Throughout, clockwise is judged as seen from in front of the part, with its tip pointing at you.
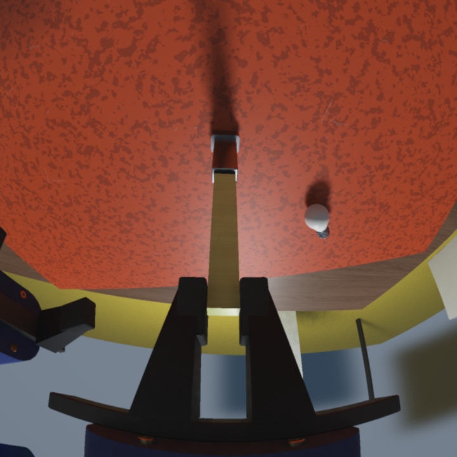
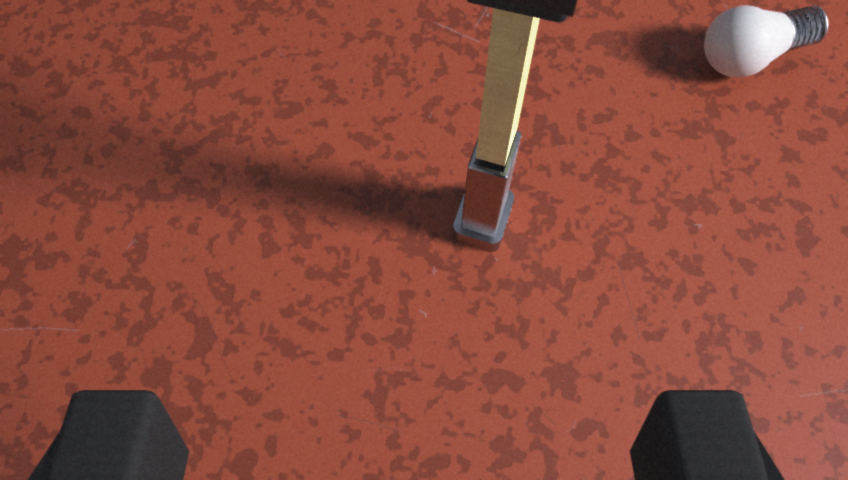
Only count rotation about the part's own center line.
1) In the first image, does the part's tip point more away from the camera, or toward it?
Away
